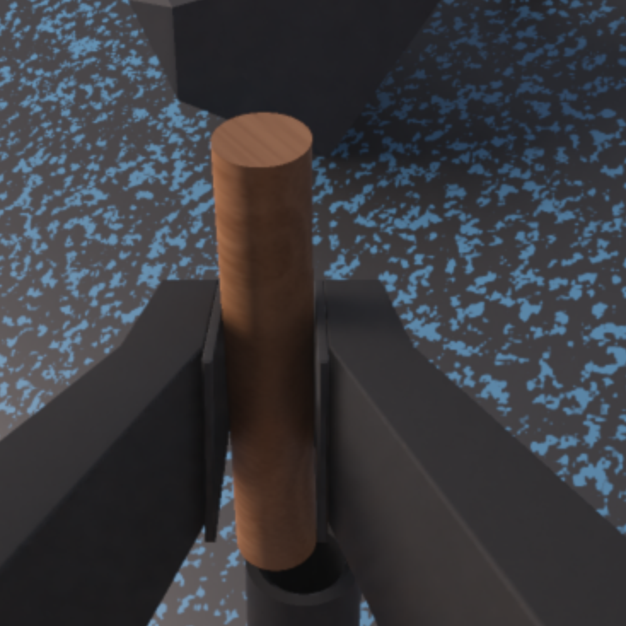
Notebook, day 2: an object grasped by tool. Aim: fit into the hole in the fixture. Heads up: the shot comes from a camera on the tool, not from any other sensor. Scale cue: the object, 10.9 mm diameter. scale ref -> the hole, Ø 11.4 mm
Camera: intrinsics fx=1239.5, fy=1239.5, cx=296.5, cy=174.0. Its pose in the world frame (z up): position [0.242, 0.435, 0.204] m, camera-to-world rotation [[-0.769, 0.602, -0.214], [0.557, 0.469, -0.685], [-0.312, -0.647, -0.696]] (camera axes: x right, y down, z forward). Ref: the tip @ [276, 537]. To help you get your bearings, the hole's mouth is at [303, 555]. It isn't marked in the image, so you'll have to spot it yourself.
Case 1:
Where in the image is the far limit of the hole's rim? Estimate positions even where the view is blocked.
[303, 522]

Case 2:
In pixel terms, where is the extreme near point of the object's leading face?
[276, 570]

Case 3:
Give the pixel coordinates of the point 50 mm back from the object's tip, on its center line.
[265, 247]

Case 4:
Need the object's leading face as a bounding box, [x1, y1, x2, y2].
[237, 506, 316, 570]

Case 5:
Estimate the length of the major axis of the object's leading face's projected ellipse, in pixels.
79 px

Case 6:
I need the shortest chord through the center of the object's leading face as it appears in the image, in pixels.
63 px

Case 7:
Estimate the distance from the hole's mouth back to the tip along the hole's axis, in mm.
3 mm

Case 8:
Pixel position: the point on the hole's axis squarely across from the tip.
[303, 542]

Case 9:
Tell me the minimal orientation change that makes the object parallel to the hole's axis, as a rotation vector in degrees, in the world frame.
[-1, -1, 0]

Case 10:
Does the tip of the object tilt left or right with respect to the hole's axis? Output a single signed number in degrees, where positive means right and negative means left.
+1

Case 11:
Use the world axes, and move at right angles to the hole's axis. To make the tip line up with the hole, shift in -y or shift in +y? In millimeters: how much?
+y, 3 mm

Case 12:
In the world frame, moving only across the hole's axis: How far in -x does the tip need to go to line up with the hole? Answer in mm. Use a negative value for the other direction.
+2

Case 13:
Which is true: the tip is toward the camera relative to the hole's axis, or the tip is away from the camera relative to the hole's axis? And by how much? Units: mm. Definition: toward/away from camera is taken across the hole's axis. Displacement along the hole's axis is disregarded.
away, 1 mm

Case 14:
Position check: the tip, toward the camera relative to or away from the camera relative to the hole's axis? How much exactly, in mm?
away, 1 mm
